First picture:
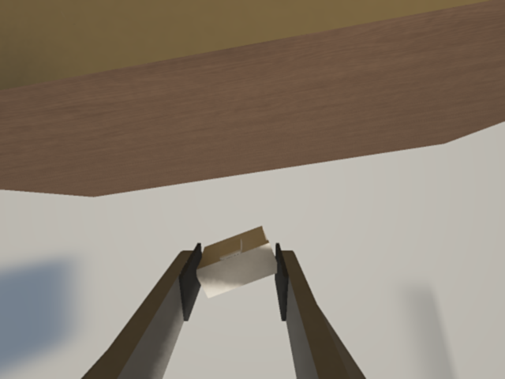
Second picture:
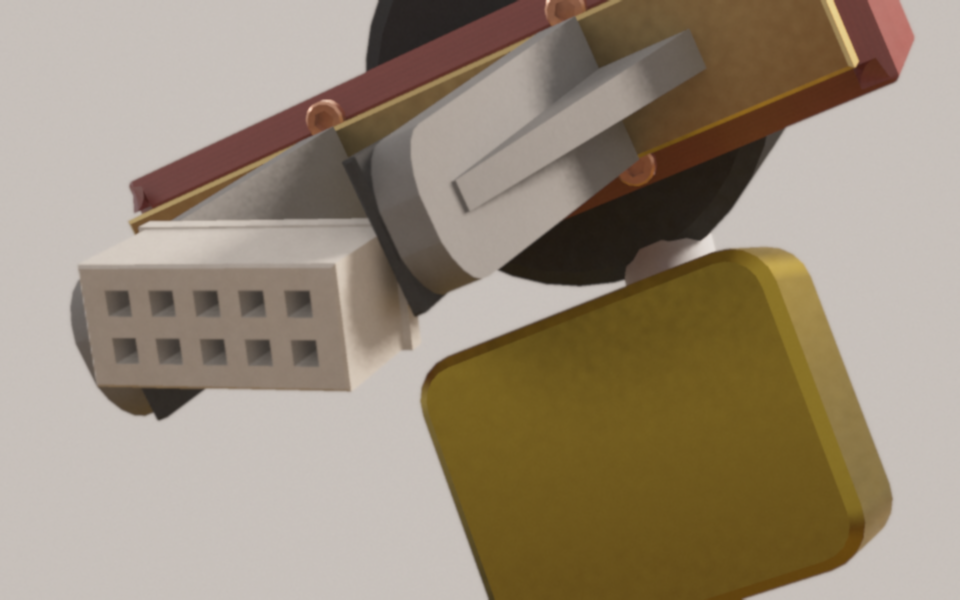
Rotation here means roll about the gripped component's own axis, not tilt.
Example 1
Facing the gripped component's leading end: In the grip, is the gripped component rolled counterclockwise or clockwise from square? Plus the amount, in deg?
Clockwise, 20 degrees
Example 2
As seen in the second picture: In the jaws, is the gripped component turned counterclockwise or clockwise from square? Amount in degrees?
Clockwise, 20 degrees
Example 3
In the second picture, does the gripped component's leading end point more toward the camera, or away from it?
Toward
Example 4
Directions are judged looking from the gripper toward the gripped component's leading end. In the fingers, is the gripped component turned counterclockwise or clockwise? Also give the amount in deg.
Counterclockwise, 20 degrees
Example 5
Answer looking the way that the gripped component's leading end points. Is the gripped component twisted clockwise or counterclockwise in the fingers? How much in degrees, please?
Counterclockwise, 20 degrees
